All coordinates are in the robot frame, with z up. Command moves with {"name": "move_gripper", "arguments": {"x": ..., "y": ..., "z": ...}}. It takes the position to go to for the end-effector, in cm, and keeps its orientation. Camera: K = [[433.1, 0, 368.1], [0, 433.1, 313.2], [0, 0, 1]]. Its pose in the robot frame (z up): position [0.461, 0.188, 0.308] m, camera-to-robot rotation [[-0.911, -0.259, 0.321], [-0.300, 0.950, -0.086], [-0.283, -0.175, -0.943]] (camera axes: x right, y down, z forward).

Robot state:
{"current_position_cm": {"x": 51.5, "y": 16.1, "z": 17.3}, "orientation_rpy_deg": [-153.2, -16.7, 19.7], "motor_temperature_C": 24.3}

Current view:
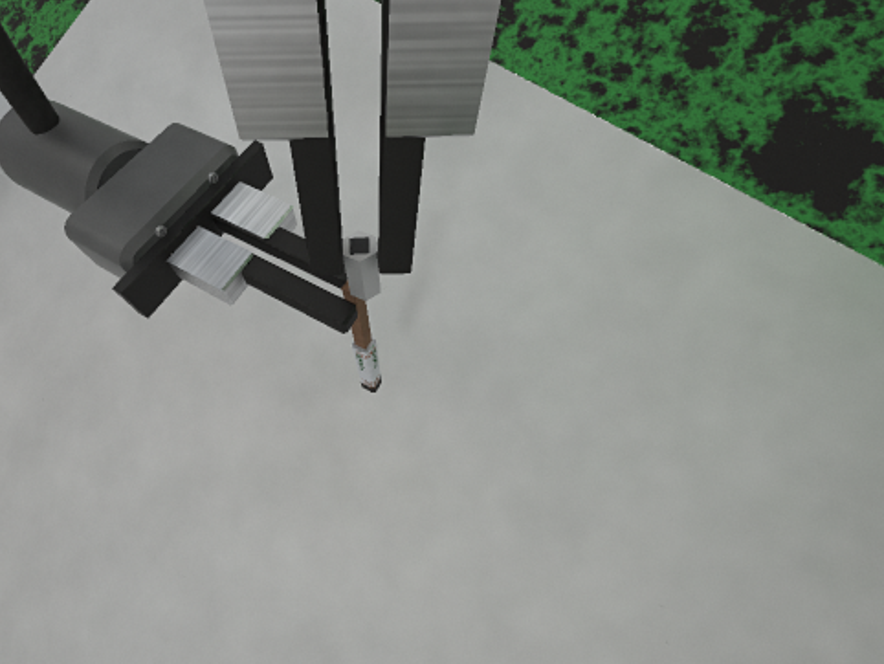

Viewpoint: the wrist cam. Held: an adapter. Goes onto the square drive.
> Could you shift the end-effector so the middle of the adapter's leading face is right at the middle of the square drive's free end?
{"name": "move_gripper", "arguments": {"x": 52.1, "y": 16.1, "z": 17.1}}
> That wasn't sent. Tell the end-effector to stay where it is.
{"name": "move_gripper", "arguments": {"x": 51.5, "y": 16.1, "z": 17.3}}
